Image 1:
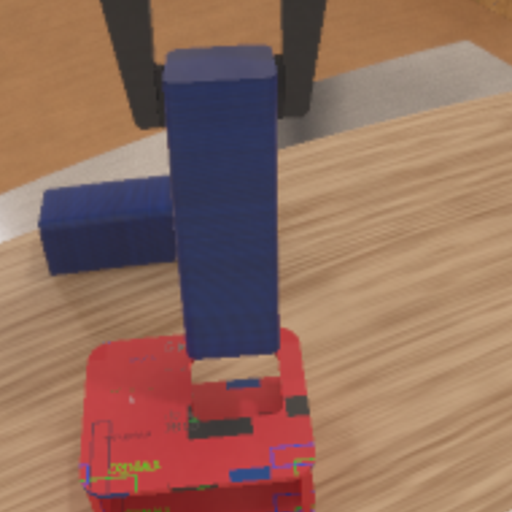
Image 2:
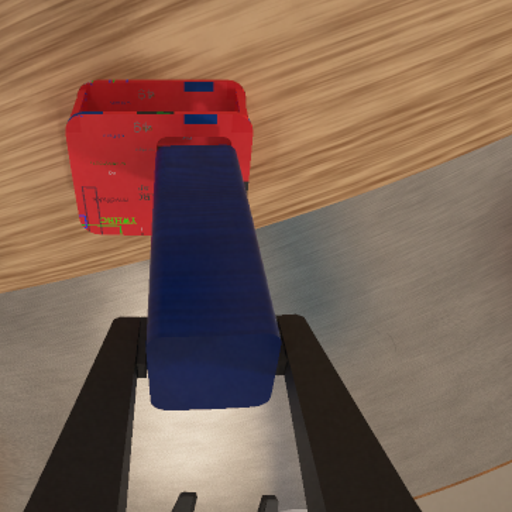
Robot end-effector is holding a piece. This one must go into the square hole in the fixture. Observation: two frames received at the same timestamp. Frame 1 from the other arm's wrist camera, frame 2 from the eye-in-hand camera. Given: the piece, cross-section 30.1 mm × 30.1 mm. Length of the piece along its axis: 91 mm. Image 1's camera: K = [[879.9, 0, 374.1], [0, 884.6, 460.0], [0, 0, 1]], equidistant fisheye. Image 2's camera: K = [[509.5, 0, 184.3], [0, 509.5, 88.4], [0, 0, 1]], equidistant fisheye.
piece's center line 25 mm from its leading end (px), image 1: (228, 264)
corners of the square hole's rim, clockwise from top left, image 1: (190, 355), (277, 347), (284, 413), (192, 422)
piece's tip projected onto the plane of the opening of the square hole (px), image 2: (195, 152)
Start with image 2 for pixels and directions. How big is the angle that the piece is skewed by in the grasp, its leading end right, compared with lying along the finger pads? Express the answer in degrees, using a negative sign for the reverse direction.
-1
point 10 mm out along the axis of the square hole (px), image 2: (194, 182)
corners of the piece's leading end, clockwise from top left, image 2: (155, 145), (237, 144), (233, 211), (157, 213)
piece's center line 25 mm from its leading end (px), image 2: (199, 218)
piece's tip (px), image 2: (196, 180)
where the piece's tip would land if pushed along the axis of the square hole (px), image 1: (235, 367)
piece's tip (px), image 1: (232, 329)
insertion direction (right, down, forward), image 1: [-0.05, 0.61, 0.79]
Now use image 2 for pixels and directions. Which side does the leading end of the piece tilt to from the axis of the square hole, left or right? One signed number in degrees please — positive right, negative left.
-1
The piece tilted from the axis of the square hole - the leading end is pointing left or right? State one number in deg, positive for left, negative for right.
+1
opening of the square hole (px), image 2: (194, 166)
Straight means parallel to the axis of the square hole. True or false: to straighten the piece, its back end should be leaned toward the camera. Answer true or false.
false
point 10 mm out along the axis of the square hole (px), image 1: (233, 362)
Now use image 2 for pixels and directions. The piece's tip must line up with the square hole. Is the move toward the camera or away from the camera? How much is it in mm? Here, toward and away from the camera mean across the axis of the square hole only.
7.5 mm away
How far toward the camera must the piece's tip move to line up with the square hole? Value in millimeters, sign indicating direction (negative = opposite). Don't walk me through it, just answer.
-7.5
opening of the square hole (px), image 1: (235, 383)
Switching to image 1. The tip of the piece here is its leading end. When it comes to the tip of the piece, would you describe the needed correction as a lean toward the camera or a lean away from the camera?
Away
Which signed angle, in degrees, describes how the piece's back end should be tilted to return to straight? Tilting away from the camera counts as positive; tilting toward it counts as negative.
-8°
